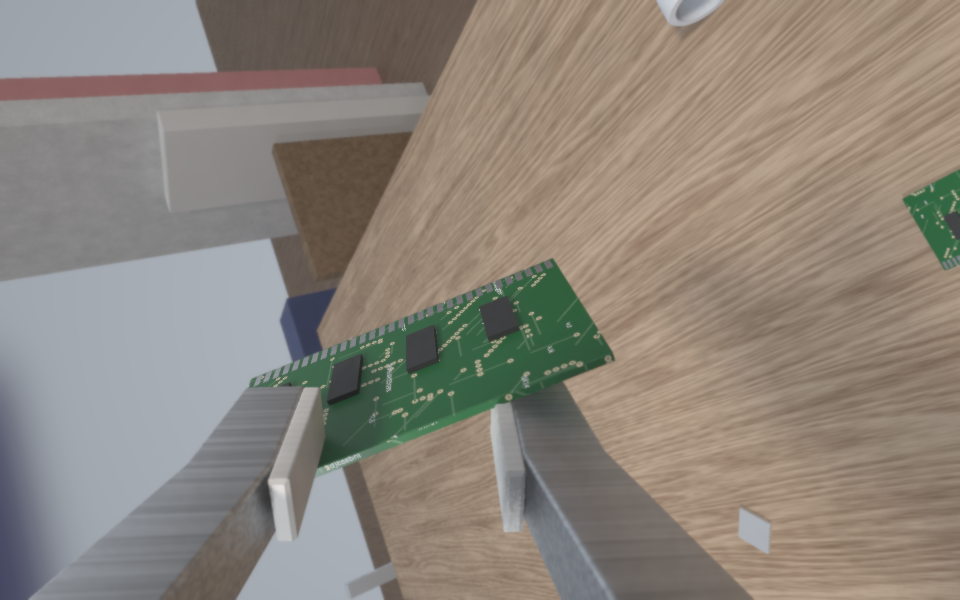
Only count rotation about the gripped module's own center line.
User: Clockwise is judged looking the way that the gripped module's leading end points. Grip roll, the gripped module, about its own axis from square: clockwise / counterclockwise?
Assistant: Counterclockwise
